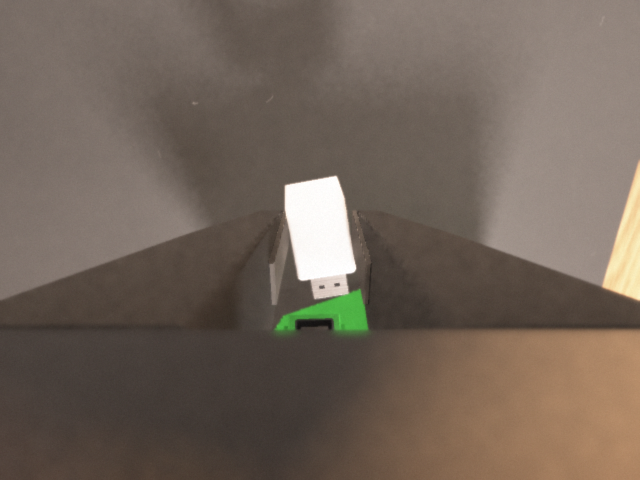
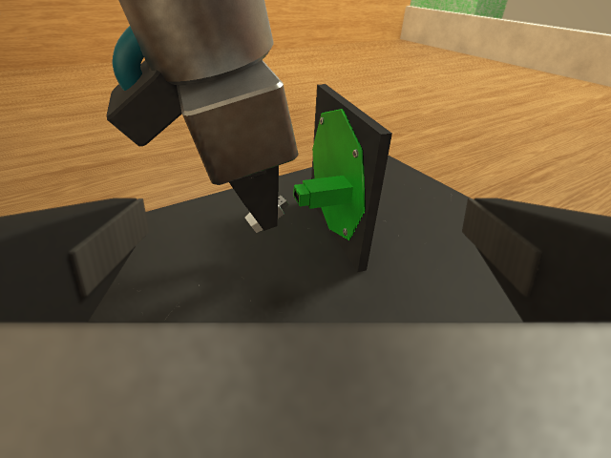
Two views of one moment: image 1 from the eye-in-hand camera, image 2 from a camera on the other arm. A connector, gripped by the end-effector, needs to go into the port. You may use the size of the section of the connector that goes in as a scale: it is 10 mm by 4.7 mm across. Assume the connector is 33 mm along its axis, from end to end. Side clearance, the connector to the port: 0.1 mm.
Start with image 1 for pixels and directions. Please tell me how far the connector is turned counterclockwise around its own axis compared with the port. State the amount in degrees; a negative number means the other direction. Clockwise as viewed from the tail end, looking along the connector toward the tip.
-2.2

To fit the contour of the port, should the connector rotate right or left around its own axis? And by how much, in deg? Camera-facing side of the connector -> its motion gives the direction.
right, 2.2°

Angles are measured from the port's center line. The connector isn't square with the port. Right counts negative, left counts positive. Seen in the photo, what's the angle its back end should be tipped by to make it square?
-10.3°

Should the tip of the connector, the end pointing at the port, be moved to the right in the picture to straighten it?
No

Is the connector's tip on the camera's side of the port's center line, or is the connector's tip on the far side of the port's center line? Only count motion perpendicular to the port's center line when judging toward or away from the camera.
far side

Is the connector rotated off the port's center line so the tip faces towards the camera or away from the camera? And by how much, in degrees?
towards, 27.7°
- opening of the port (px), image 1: (314, 327)
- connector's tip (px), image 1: (331, 294)
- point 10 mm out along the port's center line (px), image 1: (314, 303)
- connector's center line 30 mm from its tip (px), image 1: (313, 192)
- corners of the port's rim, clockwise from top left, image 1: (297, 320), (331, 319), (332, 333), (297, 334)
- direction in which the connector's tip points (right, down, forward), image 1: [0.17, 0.97, 0.16]
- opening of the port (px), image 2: (296, 195)
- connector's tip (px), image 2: (284, 199)
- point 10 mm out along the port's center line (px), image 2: (284, 197)
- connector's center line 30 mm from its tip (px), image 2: (254, 222)
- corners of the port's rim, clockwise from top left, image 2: (294, 189), (298, 196), (298, 201), (294, 195)
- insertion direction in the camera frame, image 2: [0.95, -0.15, 0.28]
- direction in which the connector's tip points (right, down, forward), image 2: [0.79, -0.60, 0.09]
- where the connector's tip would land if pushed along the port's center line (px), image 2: (294, 198)
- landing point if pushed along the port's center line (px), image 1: (331, 311)
